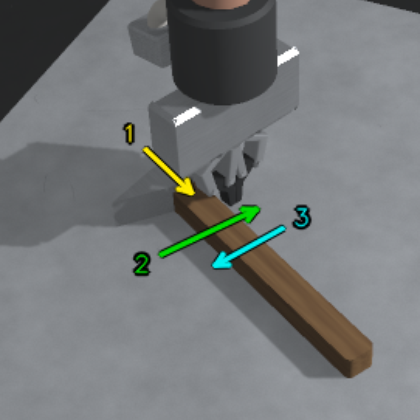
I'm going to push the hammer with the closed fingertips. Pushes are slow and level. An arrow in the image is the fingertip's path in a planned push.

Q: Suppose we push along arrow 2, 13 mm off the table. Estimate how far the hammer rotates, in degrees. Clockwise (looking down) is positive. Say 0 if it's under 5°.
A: -39
